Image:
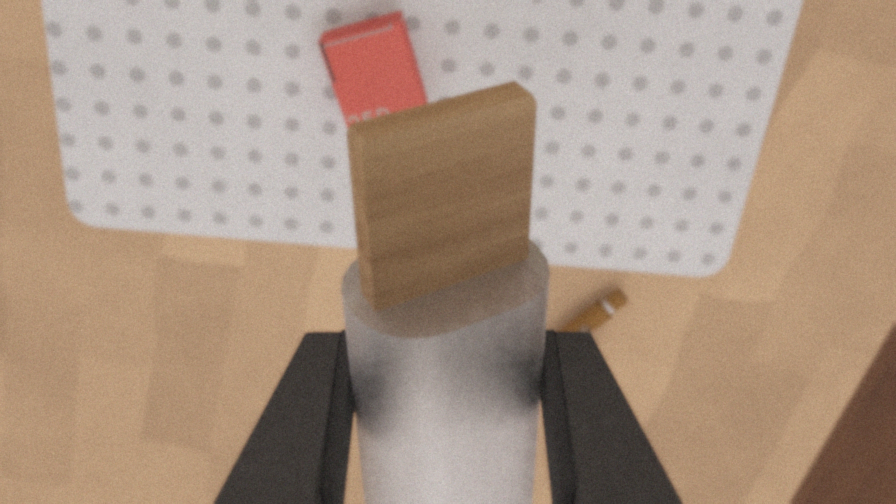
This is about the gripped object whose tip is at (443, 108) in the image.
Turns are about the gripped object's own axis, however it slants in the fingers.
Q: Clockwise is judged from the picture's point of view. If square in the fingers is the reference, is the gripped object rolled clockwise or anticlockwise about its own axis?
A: Anticlockwise
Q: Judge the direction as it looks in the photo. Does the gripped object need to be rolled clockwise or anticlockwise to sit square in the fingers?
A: Clockwise
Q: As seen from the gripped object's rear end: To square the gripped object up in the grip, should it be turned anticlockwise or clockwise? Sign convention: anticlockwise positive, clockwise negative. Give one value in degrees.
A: 28
